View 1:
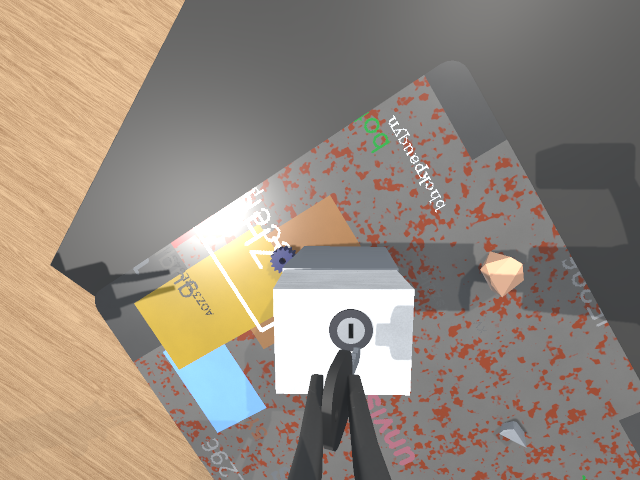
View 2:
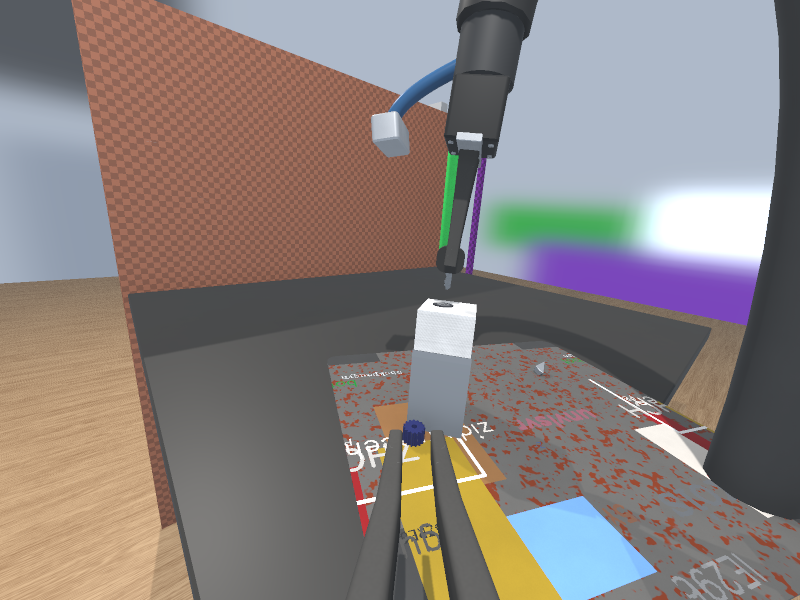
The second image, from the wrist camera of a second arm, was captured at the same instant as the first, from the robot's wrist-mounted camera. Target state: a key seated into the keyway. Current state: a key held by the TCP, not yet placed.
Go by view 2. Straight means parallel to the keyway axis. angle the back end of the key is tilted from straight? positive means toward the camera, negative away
+17°

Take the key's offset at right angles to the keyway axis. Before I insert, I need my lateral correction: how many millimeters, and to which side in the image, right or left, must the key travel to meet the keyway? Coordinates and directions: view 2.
1.7 mm, left

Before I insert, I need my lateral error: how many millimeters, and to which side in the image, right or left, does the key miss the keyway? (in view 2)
1.7 mm, right

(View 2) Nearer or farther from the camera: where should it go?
nearer

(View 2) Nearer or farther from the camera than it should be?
farther
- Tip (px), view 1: (358, 349)
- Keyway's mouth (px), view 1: (350, 330)
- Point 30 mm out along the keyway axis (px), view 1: (356, 363)
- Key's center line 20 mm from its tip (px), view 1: (347, 376)
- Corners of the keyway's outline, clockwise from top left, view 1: (348, 323), (353, 323), (353, 338), (348, 338)
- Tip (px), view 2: (446, 289)
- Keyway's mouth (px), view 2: (443, 304)
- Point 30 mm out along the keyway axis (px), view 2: (446, 275)
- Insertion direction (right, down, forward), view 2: [-0.08, 0.98, 0.18]
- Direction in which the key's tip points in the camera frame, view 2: [-0.05, 0.88, 0.46]
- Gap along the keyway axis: 15.8 mm
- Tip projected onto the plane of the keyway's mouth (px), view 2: (444, 304)
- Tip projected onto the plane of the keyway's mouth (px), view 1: (355, 333)
